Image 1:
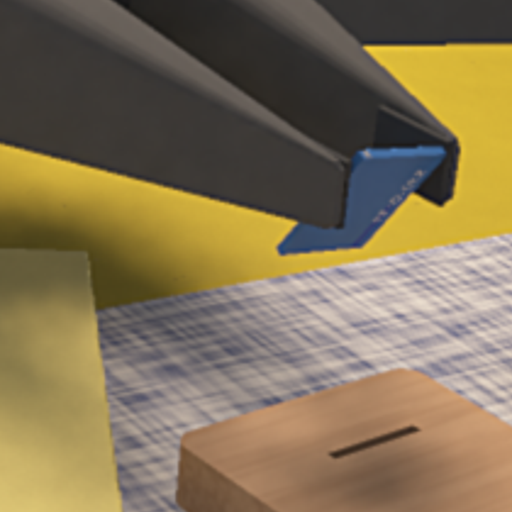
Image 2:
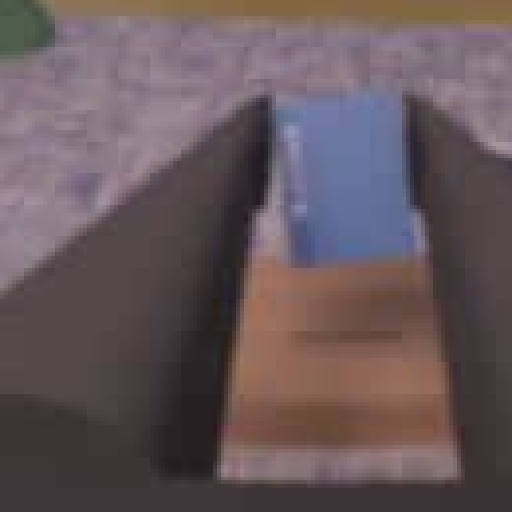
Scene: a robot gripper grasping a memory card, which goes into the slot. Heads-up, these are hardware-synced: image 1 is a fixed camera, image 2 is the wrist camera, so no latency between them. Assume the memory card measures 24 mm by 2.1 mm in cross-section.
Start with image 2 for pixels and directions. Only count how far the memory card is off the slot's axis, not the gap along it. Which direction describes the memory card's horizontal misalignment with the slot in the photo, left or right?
Right

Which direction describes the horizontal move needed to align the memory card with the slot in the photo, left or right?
Left

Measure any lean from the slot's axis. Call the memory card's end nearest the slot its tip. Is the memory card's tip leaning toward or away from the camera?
It's leaning toward the camera.

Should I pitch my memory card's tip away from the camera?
Yes.

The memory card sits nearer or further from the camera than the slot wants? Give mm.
Nearer, 23.5 mm.

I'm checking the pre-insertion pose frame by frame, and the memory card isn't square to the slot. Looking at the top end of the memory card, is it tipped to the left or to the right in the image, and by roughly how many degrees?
To the left, about 8°

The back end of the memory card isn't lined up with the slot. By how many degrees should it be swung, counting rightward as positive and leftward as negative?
+8°

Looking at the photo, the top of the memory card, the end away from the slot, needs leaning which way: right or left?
right
